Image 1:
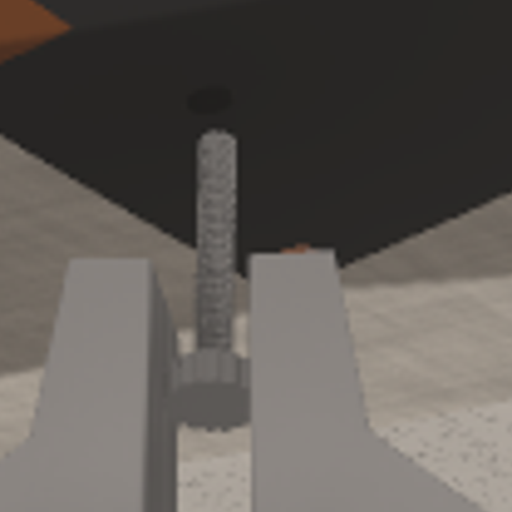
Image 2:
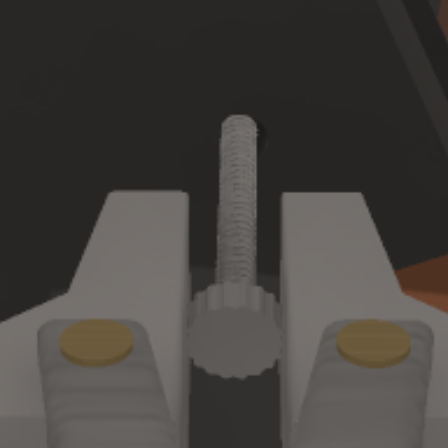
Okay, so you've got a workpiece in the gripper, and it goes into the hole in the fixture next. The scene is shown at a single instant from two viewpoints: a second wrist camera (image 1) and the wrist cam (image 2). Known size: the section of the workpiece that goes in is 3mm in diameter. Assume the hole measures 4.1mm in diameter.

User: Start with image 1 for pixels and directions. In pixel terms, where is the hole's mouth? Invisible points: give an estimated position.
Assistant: [209, 100]
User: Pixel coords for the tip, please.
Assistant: [217, 142]
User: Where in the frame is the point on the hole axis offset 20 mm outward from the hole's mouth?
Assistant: [253, 325]
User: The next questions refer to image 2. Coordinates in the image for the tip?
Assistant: [239, 127]
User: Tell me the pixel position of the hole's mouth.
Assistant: [244, 138]
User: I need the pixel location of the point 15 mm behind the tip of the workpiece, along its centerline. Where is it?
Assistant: [236, 250]
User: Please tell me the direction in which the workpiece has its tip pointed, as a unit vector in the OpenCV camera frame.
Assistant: [0.03, -0.64, 0.77]
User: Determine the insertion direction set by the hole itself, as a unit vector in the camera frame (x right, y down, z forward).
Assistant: [0.19, -0.48, 0.85]
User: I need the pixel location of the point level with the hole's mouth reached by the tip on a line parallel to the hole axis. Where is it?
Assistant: [244, 113]
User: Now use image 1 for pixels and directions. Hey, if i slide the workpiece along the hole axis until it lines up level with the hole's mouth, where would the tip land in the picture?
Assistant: [212, 115]
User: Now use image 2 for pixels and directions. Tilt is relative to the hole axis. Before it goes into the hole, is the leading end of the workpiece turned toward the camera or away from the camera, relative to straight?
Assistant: toward
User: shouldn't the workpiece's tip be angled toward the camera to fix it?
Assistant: no
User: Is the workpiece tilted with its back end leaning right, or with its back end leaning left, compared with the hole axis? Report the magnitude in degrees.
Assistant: 12° right
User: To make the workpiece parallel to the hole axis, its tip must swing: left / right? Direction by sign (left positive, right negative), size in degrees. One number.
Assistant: -12
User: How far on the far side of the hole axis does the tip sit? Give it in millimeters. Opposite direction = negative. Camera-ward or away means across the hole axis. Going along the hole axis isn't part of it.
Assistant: -2
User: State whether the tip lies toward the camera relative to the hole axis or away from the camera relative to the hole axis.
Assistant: toward
